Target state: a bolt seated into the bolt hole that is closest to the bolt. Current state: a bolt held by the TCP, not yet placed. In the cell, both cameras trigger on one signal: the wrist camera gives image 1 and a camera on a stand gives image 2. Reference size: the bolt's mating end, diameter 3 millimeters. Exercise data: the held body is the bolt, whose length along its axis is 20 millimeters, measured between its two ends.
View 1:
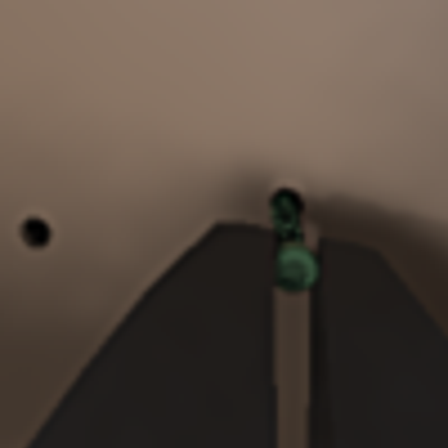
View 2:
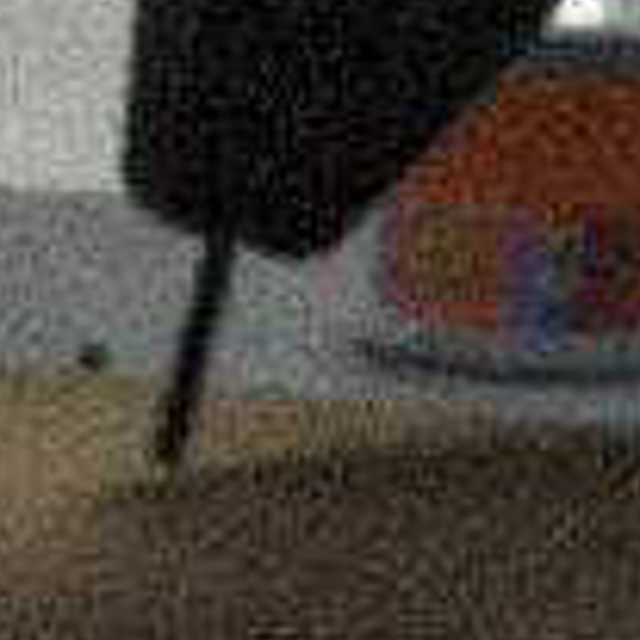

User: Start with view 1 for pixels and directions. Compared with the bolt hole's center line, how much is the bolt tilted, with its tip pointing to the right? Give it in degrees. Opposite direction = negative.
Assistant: -17

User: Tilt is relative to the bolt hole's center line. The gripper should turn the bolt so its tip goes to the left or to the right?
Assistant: So the tip goes to the right.

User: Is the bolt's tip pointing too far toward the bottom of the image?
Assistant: No

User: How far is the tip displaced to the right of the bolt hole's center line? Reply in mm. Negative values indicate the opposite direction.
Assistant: 0

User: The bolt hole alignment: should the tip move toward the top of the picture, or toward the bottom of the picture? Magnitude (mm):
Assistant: 0 mm

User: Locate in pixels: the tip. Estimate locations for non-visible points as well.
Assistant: (283, 206)

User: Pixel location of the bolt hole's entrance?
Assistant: (286, 204)

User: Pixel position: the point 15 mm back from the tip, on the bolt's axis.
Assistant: (291, 253)

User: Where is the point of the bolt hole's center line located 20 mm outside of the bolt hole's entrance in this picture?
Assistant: (234, 257)

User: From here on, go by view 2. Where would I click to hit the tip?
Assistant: (164, 465)

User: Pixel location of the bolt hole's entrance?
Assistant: (164, 489)

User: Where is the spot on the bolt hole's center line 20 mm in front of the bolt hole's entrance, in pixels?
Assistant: (178, 180)

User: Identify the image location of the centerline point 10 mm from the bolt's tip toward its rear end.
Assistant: (203, 314)

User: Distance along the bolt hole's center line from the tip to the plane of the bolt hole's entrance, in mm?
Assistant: 2 mm

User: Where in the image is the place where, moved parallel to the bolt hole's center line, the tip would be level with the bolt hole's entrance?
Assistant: (163, 488)

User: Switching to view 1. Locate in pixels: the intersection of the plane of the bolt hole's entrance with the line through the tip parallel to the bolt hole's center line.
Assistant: (287, 203)

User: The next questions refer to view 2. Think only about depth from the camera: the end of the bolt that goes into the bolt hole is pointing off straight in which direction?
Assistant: Toward the camera

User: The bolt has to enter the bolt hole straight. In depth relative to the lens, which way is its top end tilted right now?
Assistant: Away from the lens

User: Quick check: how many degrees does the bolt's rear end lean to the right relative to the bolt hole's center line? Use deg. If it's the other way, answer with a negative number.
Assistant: +11

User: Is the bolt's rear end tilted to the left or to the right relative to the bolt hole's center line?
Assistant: Right
